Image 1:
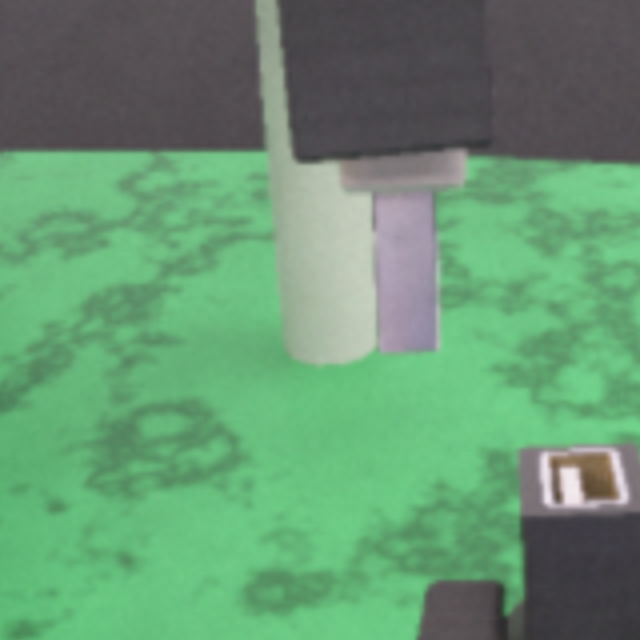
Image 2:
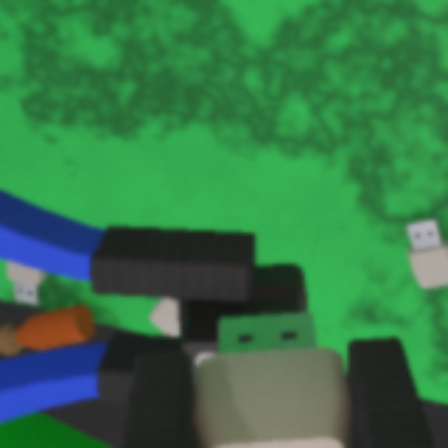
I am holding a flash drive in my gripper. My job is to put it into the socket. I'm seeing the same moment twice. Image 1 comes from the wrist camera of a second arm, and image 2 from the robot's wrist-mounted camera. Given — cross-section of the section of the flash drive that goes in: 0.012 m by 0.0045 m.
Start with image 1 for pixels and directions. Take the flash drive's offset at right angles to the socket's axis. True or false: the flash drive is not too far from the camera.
False

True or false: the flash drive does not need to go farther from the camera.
True

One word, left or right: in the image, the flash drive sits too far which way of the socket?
left

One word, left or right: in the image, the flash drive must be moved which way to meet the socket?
right
